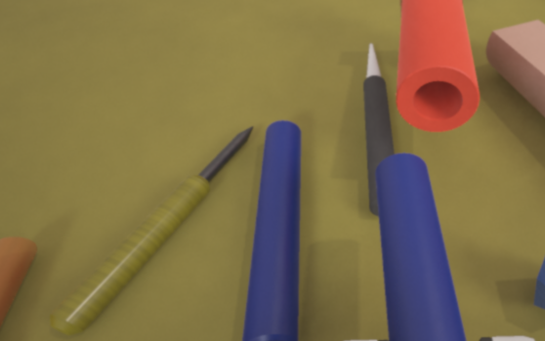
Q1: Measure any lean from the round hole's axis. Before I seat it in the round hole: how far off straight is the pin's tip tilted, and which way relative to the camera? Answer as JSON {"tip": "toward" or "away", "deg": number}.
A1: {"tip": "away", "deg": 3}
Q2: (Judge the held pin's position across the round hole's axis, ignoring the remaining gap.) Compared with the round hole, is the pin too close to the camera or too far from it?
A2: Too far
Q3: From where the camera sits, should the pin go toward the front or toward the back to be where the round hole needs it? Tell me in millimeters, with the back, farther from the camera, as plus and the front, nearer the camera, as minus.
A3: -2 mm
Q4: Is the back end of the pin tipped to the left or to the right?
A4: right
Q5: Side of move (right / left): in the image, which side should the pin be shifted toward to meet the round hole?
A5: Right
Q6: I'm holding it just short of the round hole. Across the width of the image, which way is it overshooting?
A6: To the left.
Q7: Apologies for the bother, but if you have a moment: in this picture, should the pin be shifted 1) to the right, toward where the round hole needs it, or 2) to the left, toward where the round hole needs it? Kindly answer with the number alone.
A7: 1
